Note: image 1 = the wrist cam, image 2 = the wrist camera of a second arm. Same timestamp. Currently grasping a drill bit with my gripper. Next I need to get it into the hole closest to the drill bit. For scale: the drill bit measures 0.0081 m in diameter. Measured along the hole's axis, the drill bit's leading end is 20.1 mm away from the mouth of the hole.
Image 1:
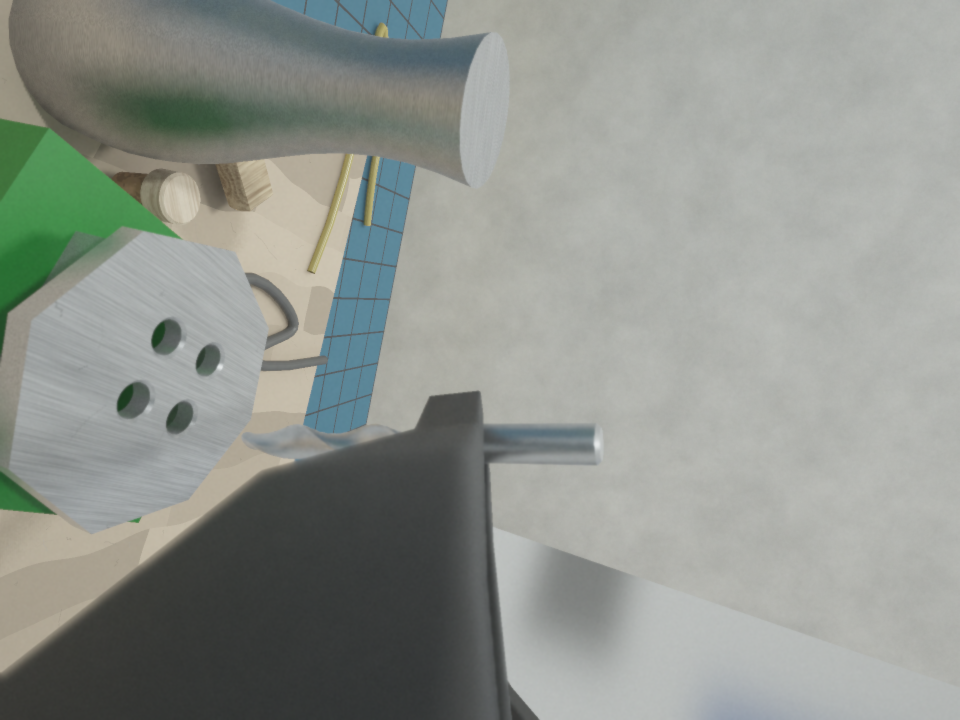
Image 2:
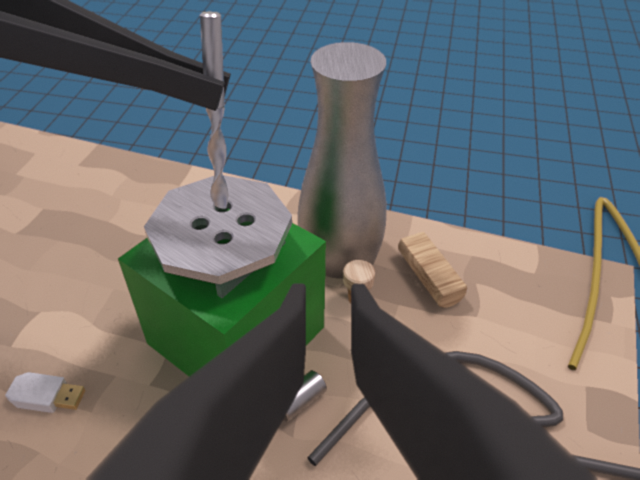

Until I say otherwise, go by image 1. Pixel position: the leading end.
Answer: (252, 441)
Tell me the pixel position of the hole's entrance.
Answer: (182, 418)
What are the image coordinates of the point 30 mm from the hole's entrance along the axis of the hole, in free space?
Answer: (286, 454)
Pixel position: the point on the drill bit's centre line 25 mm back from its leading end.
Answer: (344, 441)
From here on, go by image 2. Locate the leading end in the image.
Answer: (219, 205)
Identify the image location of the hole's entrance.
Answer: (223, 236)
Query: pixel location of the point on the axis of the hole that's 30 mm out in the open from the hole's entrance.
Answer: (215, 188)
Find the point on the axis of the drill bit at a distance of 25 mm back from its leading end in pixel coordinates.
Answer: (217, 152)
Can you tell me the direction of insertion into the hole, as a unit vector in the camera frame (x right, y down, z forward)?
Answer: [0.00, 0.70, 0.71]
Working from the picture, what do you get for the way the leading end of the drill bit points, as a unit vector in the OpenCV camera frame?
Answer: [-0.04, 0.88, 0.48]
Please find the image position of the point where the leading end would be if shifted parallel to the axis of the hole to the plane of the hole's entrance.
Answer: (224, 237)
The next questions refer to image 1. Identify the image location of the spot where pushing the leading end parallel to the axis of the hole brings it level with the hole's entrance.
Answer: (184, 417)
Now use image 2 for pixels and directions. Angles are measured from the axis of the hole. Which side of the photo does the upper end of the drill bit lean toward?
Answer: The right.
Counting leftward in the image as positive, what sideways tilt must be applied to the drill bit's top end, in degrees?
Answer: 5°
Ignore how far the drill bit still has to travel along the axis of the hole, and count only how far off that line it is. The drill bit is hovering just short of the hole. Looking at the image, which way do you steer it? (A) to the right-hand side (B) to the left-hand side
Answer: B
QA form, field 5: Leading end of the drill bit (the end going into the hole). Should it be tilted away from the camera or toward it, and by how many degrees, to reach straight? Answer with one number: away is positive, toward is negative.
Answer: 16°
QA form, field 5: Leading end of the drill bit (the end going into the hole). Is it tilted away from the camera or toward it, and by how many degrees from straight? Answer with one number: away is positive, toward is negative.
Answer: -16°
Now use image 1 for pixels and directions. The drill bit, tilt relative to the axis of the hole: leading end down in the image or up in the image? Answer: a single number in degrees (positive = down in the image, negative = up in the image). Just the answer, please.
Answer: 14
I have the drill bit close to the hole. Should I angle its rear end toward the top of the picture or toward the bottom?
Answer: Bottom
